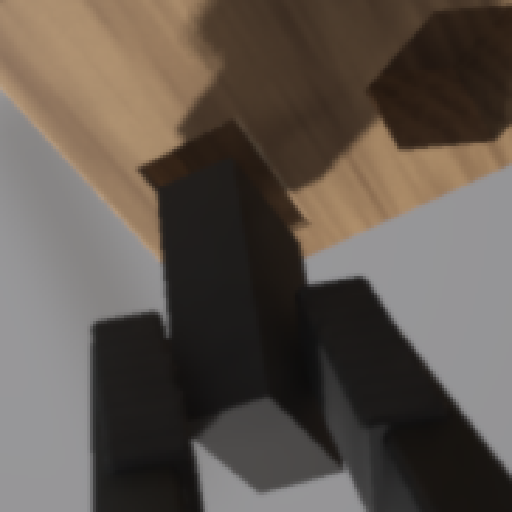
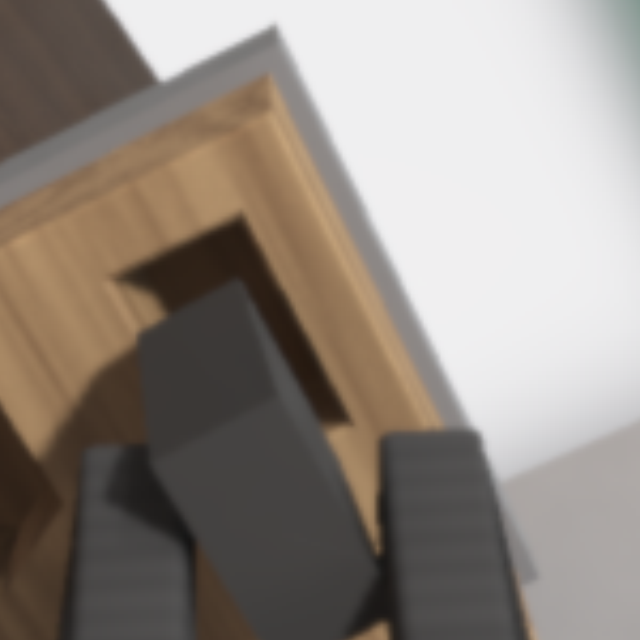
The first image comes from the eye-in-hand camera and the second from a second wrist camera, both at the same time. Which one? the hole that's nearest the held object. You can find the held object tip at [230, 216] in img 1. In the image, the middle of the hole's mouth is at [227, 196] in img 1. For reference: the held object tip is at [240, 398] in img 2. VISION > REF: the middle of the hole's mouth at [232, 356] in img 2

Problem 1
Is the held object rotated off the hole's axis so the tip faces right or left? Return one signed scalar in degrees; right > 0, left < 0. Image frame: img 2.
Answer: -5
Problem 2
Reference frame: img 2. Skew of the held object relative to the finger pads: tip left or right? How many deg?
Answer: Left, 6°
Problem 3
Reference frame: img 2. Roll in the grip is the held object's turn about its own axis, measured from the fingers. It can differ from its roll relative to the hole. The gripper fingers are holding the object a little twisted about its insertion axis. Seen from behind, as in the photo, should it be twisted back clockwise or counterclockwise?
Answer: Clockwise
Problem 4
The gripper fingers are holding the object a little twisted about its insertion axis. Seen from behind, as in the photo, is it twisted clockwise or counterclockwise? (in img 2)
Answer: Counterclockwise
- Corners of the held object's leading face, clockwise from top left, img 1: [155, 188], [232, 156], [300, 242], [228, 268]
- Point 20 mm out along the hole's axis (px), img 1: [264, 325]
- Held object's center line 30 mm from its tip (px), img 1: [263, 448]
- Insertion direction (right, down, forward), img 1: [-0.10, -0.71, 0.70]
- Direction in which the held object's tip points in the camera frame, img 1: [-0.02, -0.76, 0.65]
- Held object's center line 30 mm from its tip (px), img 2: [280, 540]
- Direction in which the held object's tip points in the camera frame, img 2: [-0.13, -0.39, 0.91]
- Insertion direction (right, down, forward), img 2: [-0.04, -0.46, 0.89]
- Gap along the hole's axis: 4.9 mm
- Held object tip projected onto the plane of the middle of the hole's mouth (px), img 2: [240, 376]
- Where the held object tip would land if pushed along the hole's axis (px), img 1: [222, 186]
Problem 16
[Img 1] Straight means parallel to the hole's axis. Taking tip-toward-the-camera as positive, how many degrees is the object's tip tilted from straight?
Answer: 3 degrees
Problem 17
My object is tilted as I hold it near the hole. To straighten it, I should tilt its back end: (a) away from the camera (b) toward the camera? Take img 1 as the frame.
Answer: b
